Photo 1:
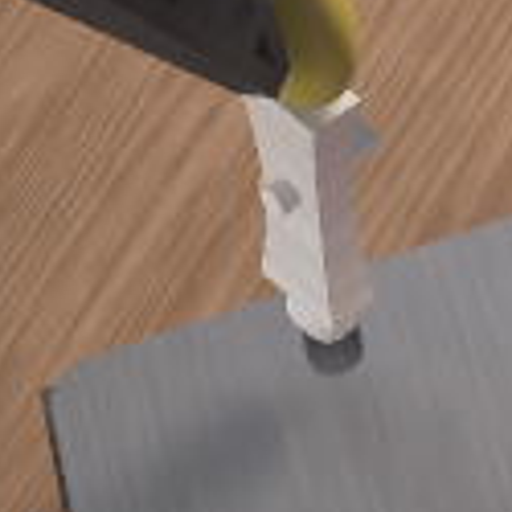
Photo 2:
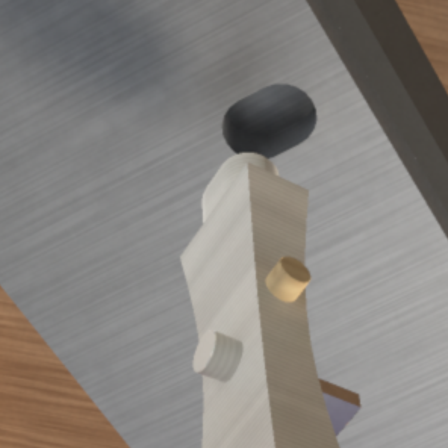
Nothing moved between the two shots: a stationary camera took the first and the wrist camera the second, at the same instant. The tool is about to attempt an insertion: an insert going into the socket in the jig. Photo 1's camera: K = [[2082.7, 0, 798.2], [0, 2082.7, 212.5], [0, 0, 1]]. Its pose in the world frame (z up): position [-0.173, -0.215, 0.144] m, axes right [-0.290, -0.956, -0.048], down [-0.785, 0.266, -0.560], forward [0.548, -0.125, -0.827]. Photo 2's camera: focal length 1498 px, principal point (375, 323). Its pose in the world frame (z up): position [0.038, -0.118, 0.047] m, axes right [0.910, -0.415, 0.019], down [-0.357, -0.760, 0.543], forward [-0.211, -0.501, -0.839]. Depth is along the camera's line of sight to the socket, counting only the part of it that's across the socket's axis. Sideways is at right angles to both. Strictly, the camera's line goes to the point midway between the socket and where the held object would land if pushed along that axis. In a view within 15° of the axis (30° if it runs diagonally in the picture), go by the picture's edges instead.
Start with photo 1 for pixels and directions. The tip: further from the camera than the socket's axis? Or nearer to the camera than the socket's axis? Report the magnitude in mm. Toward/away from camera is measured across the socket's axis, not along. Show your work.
Photo 1: tip at (321, 315), socket at (332, 341)
Photo 2: tip at (240, 187), socket at (269, 122)
Let g be the gap along the axis, d the offset away from photo 1's camera, and s the offset to the right in photo 1
s ≈ 0.1 mm
In photo 1 it looks 4.0 mm out along the axis: 0.56 g + 0.83 d = 4.0
In photo 2 it looks 7.4 mm out along the axis: 0.43 g - 0.61 d + 0.67 s = 7.4
Solving: g = 12.2 mm, d = -3.4 mm
=> Nearer, 3.4 mm

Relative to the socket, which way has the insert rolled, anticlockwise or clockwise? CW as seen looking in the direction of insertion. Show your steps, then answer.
Across its tip, its midline runs from (303, 329) to (339, 302)
Matched to the socket, that would run from (298, 321) to (344, 310)
So it's rolled about 28° anticlockwise
=> Anticlockwise

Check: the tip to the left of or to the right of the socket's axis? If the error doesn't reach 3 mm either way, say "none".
none
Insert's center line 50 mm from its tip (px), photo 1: (296, 75)
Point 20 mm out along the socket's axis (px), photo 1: (298, 267)
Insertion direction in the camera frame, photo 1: [0.05, 0.56, 0.83]
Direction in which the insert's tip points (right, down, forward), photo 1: [-0.12, 0.62, 0.77]
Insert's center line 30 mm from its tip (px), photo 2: (256, 371)
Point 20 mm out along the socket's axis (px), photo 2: (261, 203)
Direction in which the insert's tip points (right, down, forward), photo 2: [-0.12, -0.66, 0.74]
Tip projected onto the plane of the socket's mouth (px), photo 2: (246, 138)
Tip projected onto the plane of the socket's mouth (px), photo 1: (341, 359)

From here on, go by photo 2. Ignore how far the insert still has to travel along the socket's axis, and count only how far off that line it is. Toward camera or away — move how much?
2.4 mm toward the camera.

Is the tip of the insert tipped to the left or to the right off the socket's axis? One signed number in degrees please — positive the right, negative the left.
-7
